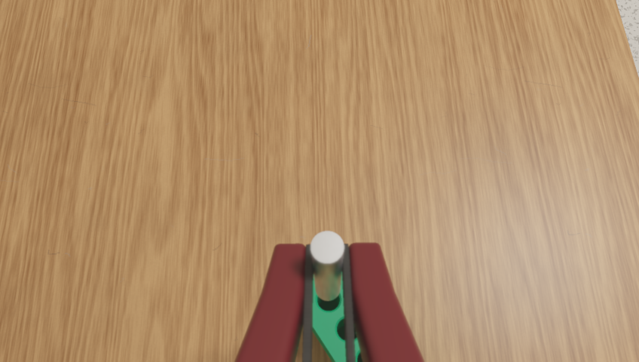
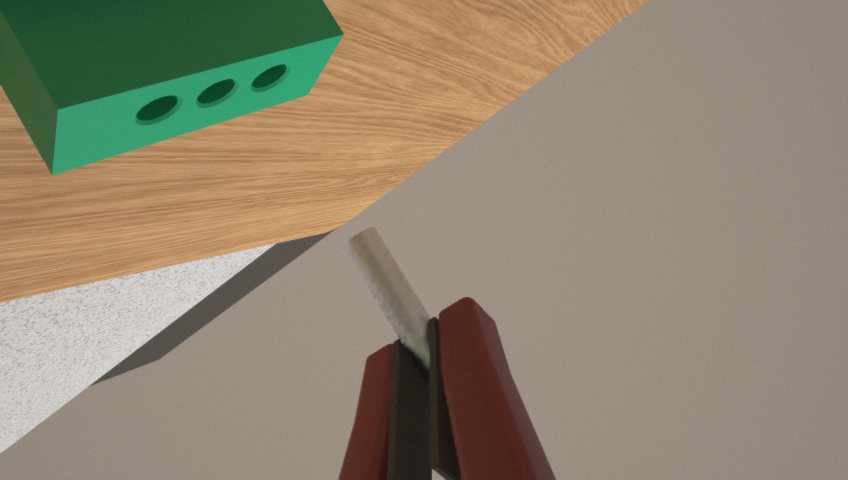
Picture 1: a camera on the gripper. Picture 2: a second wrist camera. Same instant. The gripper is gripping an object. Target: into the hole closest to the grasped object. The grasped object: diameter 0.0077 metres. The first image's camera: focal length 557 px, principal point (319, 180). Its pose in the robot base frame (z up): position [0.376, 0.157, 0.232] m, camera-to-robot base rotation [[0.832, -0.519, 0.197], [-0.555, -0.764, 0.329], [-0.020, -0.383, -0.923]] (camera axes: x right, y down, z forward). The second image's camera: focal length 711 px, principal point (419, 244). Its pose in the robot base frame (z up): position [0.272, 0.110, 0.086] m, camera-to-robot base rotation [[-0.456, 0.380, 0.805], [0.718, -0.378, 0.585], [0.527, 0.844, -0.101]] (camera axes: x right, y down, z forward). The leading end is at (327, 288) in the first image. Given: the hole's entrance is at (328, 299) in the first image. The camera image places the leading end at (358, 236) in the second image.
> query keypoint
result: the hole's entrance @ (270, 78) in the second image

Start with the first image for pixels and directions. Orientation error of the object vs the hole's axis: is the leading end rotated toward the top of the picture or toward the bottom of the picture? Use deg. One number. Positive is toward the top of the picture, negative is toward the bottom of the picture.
0

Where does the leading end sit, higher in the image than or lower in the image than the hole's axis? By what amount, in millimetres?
4.1 mm lower

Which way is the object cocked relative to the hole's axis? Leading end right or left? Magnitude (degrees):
0 degrees
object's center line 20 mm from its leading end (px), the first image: (327, 272)
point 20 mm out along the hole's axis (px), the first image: (328, 288)
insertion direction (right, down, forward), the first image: [0.02, 0.38, 0.92]
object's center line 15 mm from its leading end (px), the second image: (396, 298)
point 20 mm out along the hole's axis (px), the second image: (317, 155)
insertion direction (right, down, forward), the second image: [-0.53, -0.84, 0.10]
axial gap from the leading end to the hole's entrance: 40.2 mm
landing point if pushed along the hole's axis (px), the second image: (260, 76)
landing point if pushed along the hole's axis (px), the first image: (328, 310)
